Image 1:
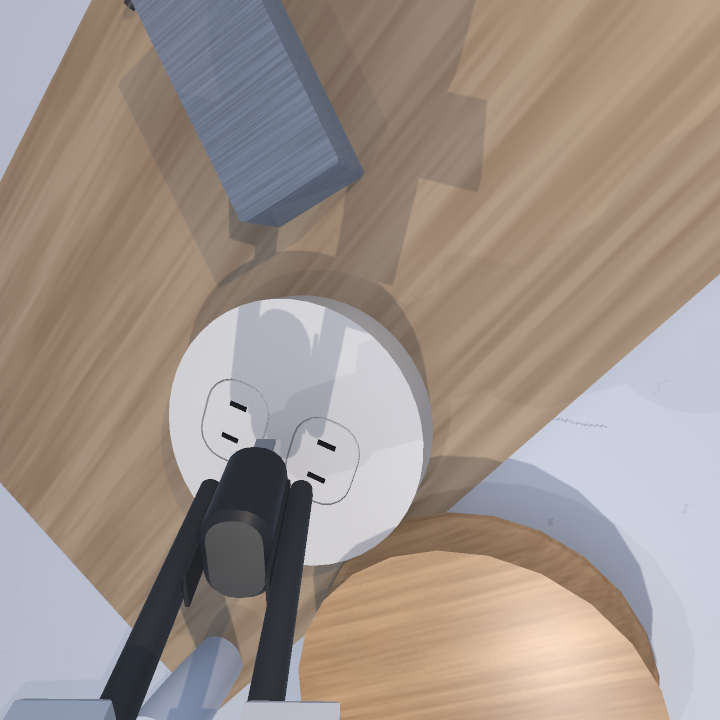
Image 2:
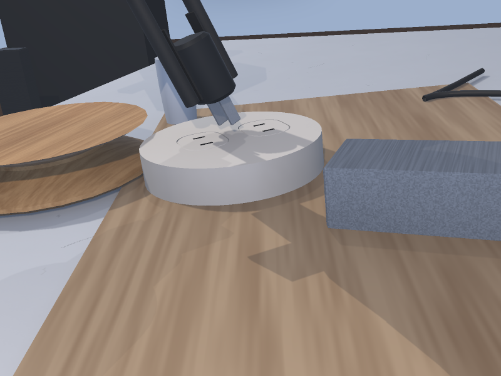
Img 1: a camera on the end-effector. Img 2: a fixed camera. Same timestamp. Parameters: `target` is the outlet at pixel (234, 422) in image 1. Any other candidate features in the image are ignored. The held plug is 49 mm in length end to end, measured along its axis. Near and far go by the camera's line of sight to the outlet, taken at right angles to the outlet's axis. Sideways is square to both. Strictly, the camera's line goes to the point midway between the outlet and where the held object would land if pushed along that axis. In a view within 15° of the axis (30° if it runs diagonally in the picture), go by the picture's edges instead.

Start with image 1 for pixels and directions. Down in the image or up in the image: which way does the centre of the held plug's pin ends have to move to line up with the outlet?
up
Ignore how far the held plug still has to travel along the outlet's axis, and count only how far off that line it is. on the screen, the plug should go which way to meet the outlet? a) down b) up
b
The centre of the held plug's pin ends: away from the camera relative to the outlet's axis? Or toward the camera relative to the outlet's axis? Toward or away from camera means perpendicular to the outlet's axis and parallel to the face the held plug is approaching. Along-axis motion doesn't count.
toward
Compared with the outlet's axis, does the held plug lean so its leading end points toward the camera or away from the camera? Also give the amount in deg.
away, 8 deg
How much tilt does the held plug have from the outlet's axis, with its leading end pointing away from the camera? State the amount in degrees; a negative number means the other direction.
8
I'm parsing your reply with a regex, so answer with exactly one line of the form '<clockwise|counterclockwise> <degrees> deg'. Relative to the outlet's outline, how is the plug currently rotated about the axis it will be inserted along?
counterclockwise 16 deg
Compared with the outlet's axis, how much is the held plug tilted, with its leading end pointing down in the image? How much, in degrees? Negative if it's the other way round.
-19
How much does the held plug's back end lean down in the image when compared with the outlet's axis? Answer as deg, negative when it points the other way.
19
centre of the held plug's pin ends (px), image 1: (267, 456)
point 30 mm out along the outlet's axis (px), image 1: (182, 450)
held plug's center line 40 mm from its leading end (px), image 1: (242, 537)
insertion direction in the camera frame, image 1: [0.30, -0.18, 0.94]
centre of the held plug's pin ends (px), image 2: (229, 122)
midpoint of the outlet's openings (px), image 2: (263, 127)
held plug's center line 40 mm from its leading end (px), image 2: (193, 55)
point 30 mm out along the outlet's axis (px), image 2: (258, 72)
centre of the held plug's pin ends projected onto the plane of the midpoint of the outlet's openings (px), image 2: (230, 132)
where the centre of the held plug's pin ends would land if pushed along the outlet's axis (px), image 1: (274, 450)
